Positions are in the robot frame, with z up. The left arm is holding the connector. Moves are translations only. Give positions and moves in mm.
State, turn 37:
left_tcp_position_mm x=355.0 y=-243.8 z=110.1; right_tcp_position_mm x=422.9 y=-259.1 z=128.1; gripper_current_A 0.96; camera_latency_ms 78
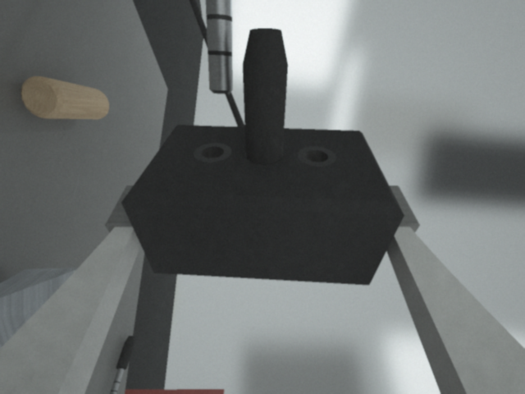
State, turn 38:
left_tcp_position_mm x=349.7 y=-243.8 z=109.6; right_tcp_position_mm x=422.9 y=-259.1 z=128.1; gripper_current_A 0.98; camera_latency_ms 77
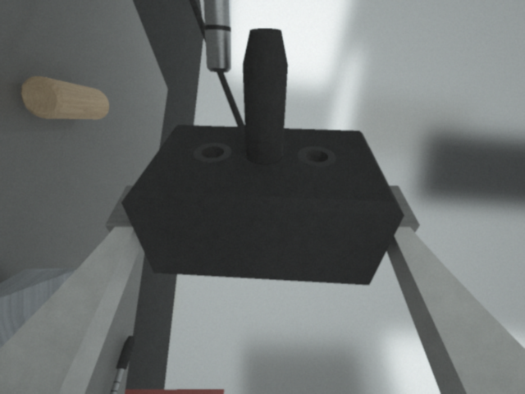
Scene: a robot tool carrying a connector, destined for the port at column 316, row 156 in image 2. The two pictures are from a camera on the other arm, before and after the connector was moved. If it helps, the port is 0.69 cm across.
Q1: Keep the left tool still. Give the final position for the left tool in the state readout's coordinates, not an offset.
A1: x=349.7 y=-243.8 z=109.6
